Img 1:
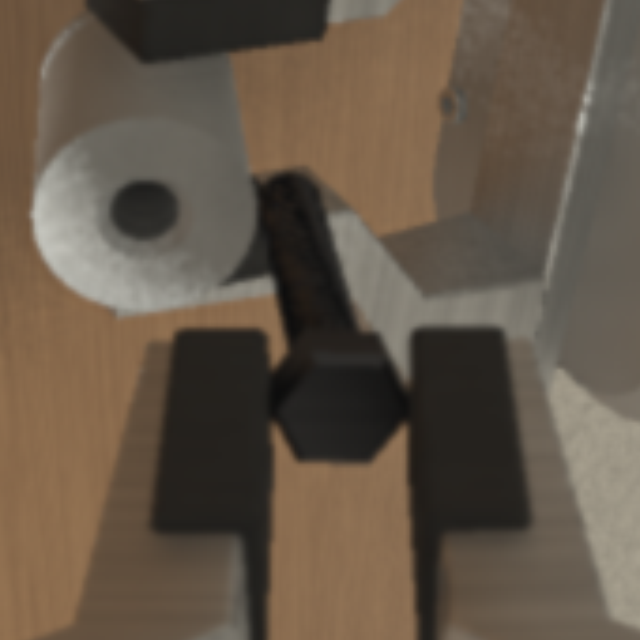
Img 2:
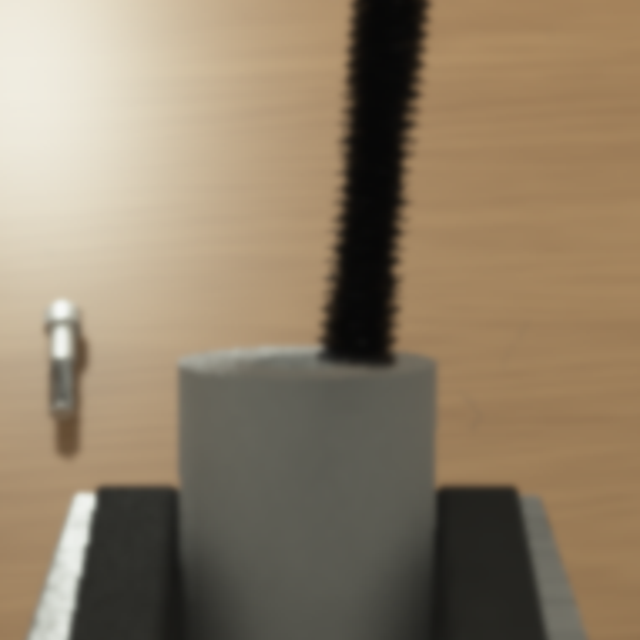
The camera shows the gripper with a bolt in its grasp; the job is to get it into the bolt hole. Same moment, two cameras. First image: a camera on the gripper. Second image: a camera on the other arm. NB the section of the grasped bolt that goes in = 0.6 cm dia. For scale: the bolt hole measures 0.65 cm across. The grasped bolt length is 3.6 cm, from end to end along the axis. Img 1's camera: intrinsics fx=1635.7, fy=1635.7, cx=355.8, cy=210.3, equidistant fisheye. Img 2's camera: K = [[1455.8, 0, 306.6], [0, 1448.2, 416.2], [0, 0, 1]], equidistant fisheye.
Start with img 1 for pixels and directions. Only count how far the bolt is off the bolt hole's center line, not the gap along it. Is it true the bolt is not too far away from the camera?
Yes

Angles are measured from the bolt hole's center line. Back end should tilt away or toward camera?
away

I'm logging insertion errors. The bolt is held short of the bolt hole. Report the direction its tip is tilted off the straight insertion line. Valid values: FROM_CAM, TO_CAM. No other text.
FROM_CAM

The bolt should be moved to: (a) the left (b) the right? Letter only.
a

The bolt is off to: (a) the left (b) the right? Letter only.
b
